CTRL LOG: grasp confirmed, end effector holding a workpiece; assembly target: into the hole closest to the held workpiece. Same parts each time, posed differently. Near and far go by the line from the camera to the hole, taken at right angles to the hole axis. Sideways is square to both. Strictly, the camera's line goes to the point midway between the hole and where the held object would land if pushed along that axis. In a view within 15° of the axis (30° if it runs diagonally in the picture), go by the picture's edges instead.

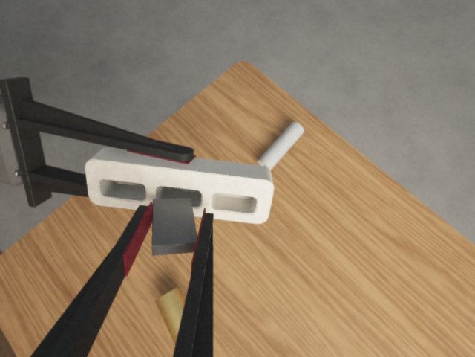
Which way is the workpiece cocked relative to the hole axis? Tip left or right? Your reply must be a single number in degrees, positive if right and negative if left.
-16
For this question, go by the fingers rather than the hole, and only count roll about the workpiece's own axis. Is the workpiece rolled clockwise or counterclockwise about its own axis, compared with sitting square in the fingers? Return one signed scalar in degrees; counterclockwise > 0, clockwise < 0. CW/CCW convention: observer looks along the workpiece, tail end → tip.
-1
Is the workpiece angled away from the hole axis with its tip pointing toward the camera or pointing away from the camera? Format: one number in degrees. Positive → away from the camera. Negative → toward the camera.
0
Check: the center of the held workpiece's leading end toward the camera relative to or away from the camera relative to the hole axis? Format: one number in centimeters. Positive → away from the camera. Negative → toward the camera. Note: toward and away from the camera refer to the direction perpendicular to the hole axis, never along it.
0.26
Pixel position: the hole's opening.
[178, 197]
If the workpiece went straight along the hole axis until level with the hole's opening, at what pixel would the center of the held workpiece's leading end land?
[173, 199]

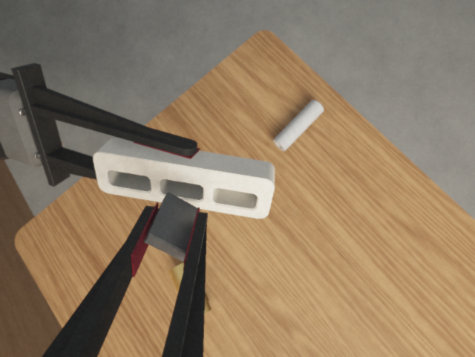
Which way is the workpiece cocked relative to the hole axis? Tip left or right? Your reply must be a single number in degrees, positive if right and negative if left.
-3
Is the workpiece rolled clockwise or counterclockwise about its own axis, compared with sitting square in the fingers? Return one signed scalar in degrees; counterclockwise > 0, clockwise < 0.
-27
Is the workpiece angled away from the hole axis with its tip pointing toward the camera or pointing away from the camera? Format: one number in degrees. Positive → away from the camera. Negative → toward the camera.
7
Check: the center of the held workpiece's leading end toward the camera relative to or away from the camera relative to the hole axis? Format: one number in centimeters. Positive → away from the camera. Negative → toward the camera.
0.11
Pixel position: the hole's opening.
[181, 190]
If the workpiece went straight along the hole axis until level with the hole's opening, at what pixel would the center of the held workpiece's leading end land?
[186, 194]

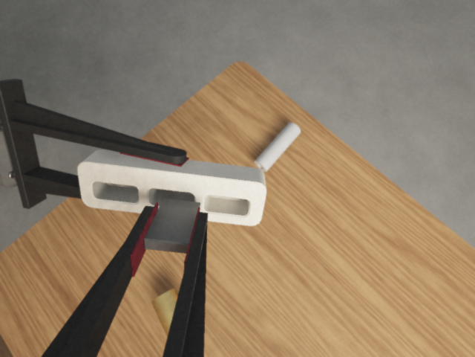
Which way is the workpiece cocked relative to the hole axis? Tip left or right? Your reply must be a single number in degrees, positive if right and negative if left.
0
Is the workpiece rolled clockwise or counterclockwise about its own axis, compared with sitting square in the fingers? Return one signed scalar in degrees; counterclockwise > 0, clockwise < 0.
0
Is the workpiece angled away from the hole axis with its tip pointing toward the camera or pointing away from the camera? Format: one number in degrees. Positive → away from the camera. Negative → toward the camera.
0
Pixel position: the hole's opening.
[171, 199]
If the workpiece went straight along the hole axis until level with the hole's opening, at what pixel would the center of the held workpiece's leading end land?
[182, 202]

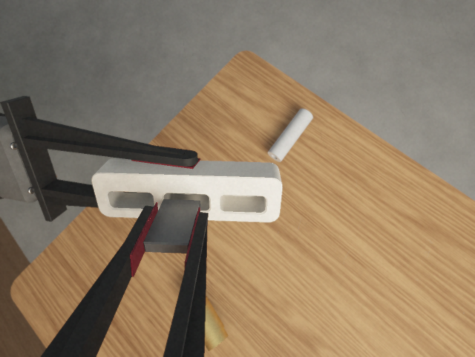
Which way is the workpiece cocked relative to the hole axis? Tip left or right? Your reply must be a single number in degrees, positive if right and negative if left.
0
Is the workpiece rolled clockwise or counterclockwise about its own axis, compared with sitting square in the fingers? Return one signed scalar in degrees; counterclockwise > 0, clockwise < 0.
6
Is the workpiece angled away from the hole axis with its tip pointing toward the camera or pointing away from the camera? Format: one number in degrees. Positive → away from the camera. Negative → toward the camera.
0
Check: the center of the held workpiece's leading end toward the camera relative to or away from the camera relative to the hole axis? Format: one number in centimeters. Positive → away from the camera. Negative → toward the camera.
0.14
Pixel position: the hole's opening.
[186, 202]
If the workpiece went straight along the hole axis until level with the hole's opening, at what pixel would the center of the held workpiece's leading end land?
[182, 203]

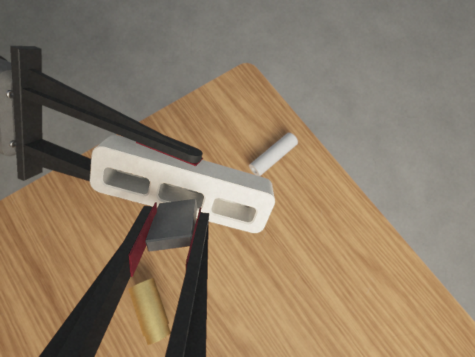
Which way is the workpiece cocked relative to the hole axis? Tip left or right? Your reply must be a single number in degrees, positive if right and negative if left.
-4
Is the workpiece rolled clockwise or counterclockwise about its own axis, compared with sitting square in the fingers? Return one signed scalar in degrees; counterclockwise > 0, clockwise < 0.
13
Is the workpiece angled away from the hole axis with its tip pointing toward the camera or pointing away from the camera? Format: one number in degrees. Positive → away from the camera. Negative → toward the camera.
6
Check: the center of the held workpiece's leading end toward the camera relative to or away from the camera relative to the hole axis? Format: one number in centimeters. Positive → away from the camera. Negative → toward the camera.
0.29
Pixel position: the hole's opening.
[180, 196]
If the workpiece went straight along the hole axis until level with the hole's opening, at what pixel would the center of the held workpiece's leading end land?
[180, 200]

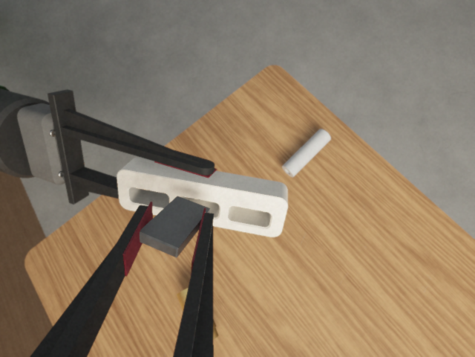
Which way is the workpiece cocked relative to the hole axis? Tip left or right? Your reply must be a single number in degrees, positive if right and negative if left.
11
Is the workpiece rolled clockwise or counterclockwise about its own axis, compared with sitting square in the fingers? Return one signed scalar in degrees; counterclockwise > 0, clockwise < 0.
-4
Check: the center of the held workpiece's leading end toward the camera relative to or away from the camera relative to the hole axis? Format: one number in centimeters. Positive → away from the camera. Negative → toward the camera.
-0.92
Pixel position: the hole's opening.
[198, 208]
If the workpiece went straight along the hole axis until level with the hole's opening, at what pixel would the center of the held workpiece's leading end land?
[198, 195]

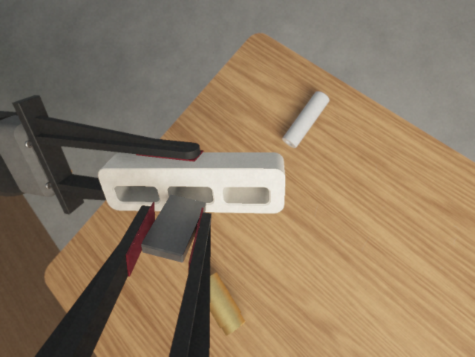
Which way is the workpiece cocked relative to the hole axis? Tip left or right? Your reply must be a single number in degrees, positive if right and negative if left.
4
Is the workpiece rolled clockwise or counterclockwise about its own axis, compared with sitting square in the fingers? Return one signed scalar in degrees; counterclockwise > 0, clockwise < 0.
1
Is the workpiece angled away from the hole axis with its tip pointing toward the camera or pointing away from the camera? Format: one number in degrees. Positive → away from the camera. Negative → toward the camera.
-9
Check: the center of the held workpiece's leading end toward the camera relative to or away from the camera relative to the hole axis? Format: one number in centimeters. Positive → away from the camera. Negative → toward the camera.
0.19
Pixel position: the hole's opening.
[189, 195]
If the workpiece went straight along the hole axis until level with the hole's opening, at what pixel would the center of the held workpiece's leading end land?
[189, 198]

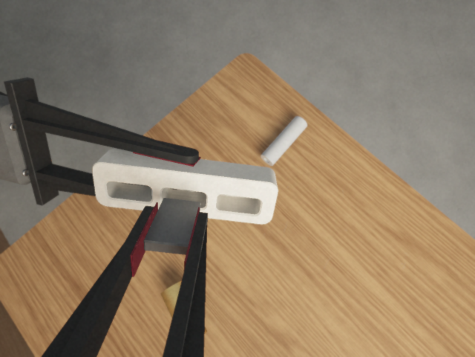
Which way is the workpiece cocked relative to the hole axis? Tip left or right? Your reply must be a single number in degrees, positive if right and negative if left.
0
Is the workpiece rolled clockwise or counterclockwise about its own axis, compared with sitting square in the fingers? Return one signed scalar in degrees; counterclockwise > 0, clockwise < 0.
0
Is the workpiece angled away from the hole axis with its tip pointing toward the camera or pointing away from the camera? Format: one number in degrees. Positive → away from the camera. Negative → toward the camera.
0
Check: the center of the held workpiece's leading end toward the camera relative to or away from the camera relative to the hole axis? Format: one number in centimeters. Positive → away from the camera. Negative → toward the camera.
0.00
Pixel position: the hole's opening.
[183, 199]
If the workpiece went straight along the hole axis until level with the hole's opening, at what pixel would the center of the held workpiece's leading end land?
[183, 199]
